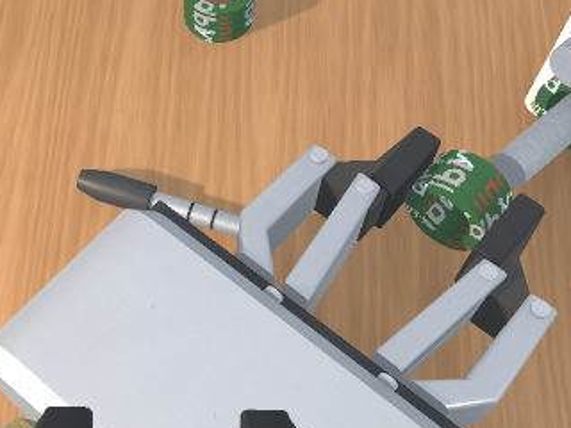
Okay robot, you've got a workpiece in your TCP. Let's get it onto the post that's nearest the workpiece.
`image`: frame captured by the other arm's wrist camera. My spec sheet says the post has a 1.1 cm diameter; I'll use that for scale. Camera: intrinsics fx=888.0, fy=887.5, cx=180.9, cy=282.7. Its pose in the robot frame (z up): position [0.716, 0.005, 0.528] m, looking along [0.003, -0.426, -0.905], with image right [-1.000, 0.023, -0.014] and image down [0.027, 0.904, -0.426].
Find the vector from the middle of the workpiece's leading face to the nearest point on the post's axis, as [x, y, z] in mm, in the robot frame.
[-2.8, 3.4, 3.3]

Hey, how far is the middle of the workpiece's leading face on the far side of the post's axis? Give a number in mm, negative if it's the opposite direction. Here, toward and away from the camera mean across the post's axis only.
4

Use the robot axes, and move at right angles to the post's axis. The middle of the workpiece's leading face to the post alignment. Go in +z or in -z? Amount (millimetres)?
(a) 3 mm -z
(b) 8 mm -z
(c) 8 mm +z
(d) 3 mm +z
d

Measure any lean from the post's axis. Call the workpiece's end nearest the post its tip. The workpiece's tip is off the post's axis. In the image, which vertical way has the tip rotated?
Up

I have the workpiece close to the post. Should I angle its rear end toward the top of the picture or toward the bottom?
Top

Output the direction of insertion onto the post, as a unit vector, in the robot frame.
[-0.77, -0.63, 0.00]

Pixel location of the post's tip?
x=508, y=170

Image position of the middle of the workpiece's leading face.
x=473, y=183

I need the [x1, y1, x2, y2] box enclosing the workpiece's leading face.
[435, 149, 513, 216]

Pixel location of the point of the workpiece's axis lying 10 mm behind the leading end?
x=452, y=207

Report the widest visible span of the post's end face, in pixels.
40 px

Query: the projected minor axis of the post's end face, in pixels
24 px

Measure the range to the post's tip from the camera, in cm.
26.4 cm

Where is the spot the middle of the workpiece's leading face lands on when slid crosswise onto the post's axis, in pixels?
x=488, y=187

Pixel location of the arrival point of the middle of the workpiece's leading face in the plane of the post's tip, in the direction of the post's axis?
x=493, y=166
